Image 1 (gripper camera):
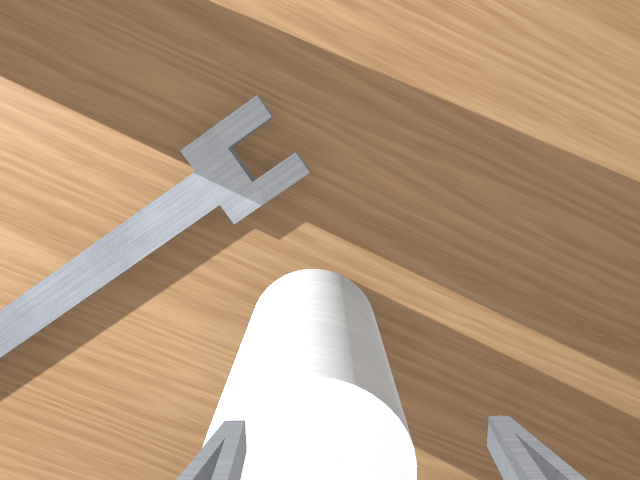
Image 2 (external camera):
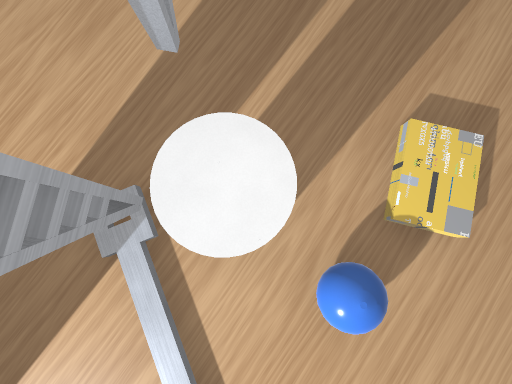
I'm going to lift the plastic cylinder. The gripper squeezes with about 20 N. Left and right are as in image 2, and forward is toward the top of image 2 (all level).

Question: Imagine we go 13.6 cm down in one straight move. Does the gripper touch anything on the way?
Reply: Yes.
